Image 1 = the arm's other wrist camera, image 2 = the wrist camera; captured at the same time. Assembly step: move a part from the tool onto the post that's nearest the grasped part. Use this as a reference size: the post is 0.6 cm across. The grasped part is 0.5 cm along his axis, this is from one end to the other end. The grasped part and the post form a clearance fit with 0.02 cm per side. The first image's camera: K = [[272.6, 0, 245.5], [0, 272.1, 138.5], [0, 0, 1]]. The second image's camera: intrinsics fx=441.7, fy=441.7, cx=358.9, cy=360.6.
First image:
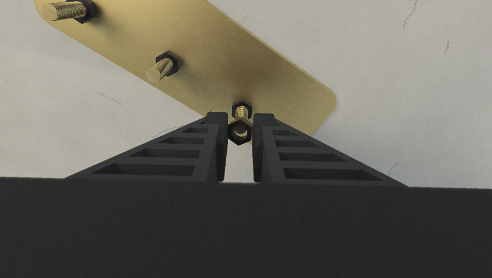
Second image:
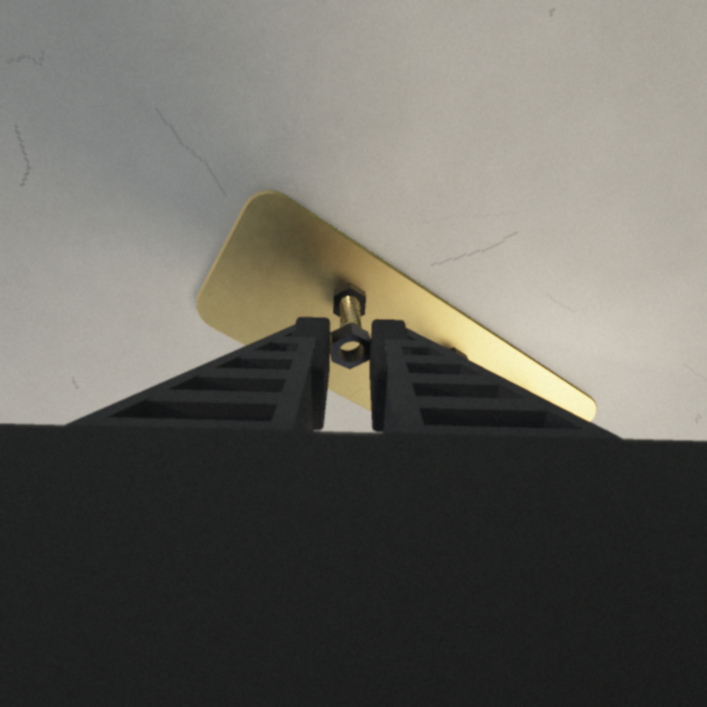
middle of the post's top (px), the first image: (240, 128)
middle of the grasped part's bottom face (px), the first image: (241, 129)
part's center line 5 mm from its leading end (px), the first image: (239, 132)
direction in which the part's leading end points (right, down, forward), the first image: [0.14, -0.32, 0.94]
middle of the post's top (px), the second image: (350, 332)
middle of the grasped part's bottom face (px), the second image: (348, 340)
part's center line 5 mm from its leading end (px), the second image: (351, 352)
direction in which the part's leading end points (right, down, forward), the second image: [-0.15, -0.62, 0.77]
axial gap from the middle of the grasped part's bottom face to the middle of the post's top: 2.6 mm
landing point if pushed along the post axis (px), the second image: (348, 335)
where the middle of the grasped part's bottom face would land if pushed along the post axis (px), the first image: (241, 126)
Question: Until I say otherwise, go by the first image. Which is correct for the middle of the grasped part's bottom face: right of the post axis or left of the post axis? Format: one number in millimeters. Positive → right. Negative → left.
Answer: 0.6
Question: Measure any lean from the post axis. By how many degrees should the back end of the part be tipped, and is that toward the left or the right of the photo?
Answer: 8°, toward the right.
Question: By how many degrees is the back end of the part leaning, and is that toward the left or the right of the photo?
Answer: 8°, toward the left.
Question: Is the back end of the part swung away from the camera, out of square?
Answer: No
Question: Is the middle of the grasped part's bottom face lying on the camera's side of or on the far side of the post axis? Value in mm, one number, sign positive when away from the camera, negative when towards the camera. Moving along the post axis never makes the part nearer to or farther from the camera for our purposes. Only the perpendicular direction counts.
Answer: -0.9
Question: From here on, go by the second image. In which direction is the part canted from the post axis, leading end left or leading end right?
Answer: left
